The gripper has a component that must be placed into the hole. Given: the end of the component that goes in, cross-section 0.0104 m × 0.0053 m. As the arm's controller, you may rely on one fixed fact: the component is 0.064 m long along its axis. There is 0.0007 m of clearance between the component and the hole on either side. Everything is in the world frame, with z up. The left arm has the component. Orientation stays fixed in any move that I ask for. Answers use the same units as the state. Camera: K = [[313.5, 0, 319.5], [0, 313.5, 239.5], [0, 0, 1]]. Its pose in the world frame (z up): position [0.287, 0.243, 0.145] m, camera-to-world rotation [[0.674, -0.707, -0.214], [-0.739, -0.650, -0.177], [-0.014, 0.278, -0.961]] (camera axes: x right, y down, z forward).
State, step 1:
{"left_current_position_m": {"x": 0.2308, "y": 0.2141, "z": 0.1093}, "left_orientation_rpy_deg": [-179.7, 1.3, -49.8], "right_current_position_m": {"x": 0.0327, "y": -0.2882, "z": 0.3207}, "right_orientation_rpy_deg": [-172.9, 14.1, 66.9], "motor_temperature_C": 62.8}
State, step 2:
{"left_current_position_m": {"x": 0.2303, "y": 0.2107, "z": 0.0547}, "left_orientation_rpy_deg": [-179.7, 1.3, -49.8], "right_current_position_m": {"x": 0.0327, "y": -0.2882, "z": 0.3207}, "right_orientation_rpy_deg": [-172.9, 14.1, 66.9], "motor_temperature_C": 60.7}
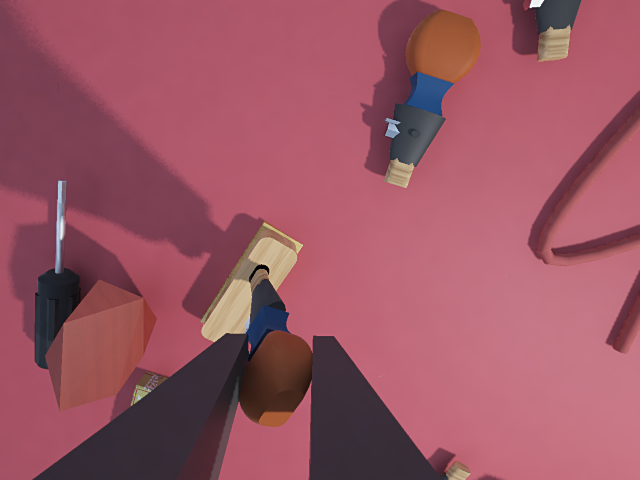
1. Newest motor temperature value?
60.7 C
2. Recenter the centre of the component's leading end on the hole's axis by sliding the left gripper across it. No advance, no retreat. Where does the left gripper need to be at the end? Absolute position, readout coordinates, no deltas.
{"x": 0.2303, "y": 0.2107, "z": 0.0547}
